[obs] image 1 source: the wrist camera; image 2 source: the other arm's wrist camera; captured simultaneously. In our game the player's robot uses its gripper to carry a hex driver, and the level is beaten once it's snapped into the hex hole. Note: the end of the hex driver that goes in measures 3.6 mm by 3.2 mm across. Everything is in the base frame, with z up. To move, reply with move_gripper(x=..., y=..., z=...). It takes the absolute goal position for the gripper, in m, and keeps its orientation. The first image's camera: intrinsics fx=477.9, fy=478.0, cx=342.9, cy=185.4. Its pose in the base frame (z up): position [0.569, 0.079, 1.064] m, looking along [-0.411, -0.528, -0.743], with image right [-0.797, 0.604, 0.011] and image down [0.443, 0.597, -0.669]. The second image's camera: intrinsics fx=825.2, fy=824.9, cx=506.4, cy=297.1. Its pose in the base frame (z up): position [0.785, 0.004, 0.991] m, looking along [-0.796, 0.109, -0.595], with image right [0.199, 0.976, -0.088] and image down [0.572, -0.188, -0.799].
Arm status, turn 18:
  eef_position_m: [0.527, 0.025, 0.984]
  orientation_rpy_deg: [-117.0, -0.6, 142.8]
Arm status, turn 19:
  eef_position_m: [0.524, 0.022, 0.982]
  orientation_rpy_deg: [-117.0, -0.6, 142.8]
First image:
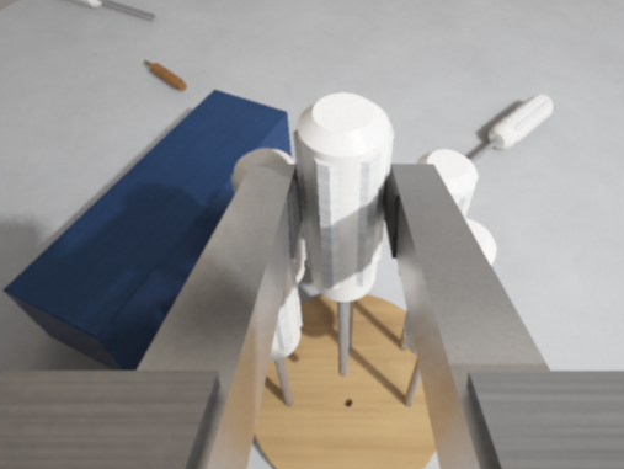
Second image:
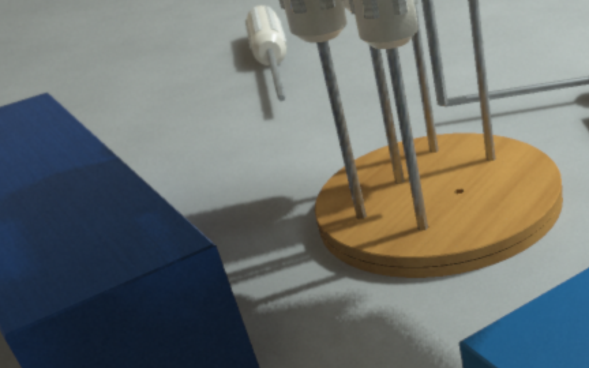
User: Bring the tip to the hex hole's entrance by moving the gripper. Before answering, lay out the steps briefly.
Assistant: Now at [0.524, 0.022, 0.982]
Move by [-0.002, 0.002, -0.034]
x: 0.524 - 0.002 = 0.522
y: 0.022 + 0.002 = 0.024
z: 0.982 - 0.034 = 0.948
Answer: move_gripper(x=0.522, y=0.024, z=0.948)
